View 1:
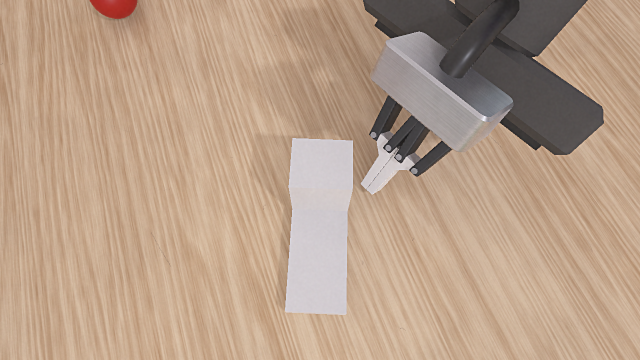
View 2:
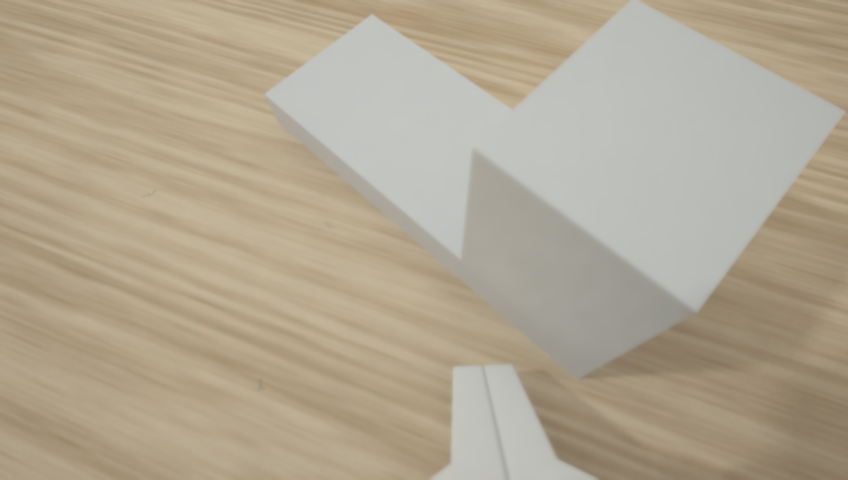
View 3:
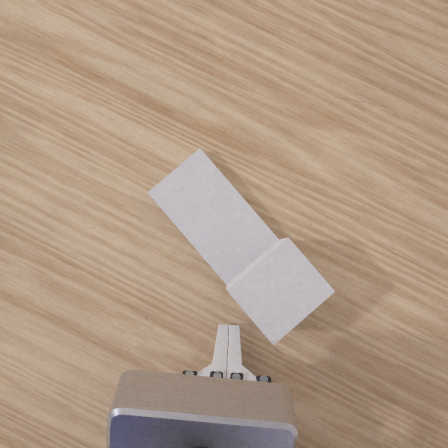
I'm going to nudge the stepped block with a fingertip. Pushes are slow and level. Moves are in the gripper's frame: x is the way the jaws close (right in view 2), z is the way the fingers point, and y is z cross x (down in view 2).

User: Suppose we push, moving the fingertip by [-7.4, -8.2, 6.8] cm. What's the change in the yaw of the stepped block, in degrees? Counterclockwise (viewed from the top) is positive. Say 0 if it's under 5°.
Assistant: 0
